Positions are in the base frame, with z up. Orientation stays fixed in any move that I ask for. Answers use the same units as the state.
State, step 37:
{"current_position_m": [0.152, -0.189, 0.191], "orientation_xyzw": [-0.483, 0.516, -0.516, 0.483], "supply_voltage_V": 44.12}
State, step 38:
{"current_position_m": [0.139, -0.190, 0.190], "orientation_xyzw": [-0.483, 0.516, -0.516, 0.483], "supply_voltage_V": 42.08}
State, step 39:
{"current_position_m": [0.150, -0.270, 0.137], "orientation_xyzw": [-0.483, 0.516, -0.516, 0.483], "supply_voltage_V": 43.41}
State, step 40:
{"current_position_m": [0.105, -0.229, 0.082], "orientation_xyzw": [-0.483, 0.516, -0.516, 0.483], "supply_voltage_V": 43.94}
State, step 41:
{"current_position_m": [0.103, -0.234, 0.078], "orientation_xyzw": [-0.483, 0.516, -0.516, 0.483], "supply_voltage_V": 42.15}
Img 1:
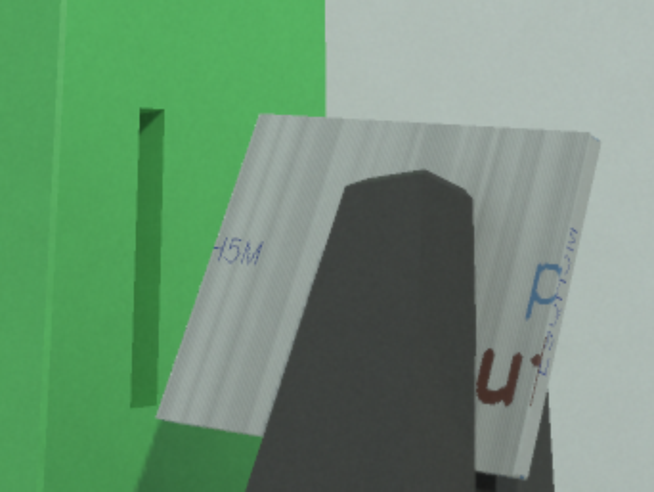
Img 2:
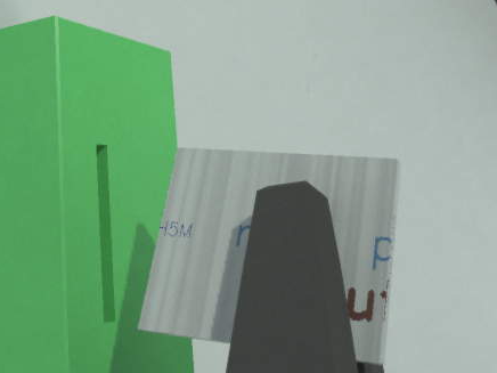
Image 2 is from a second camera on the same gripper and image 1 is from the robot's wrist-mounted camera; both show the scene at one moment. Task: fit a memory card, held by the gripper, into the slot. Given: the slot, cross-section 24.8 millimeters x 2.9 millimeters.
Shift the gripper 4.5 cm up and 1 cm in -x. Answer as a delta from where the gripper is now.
[-0.010, 0.000, 0.045]

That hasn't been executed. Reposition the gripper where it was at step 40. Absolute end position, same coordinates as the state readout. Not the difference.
[0.105, -0.229, 0.082]
